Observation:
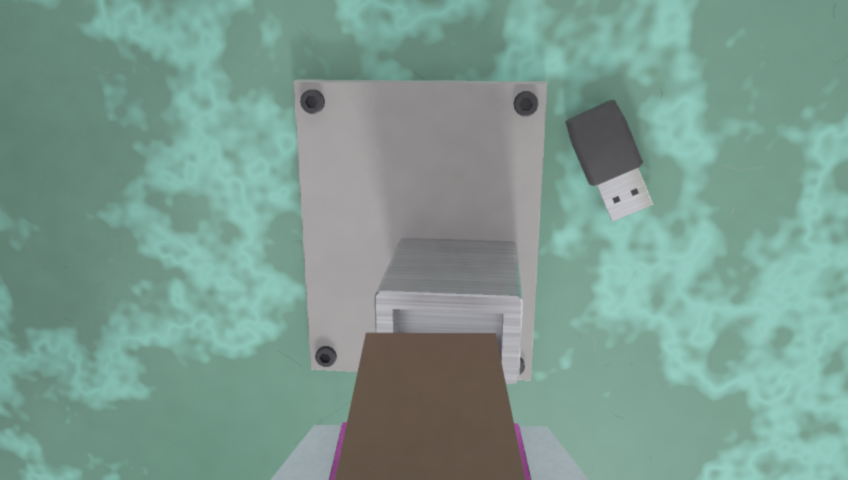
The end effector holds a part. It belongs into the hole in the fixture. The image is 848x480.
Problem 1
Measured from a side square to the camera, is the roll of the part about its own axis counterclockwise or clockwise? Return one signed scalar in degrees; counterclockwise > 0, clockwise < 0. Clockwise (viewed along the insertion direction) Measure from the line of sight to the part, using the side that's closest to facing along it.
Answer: 0
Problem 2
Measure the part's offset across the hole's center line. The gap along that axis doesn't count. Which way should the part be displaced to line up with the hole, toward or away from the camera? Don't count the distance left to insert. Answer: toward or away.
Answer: away
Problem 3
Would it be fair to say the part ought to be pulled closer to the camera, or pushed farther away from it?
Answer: pushed
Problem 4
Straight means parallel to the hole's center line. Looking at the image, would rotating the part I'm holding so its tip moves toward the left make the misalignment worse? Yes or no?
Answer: Yes
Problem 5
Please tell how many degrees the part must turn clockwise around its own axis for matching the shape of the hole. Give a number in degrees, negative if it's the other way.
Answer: 0
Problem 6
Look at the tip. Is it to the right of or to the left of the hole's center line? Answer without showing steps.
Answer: left
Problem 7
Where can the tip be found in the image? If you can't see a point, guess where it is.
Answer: (430,364)
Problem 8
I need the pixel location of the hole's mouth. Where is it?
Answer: (447,338)
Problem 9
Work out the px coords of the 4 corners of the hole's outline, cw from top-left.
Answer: (392,308), (503,313), (501,368), (393,363)
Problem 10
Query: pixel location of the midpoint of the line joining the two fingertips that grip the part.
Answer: (430,441)
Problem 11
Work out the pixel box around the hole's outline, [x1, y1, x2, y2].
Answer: [392, 308, 503, 368]
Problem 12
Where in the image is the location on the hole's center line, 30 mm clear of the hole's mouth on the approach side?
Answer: (436,407)
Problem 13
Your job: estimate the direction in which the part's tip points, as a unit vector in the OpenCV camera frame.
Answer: [0.01, -0.32, 0.95]
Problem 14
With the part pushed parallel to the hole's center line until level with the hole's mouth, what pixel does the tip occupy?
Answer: (439,316)
